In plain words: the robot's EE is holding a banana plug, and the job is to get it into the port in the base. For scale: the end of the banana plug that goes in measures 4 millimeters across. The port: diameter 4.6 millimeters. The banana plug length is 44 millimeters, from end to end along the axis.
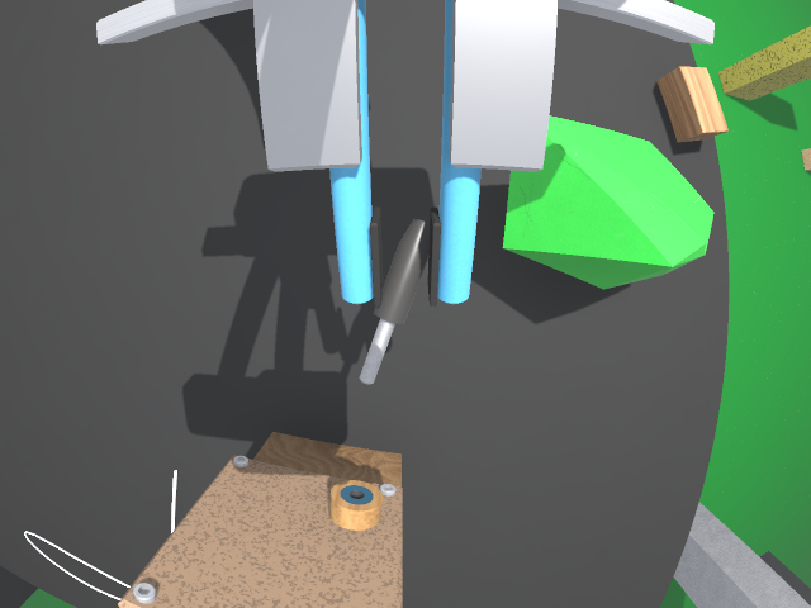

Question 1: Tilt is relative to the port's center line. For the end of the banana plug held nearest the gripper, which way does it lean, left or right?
right
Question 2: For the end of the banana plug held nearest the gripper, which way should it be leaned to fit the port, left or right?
left
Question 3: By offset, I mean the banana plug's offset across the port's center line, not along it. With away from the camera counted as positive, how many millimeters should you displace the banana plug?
3 mm
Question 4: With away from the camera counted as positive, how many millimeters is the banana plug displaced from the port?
-3 mm
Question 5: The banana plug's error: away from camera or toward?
Toward the camera.
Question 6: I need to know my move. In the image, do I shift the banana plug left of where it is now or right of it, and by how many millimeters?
Right of it, 2 mm
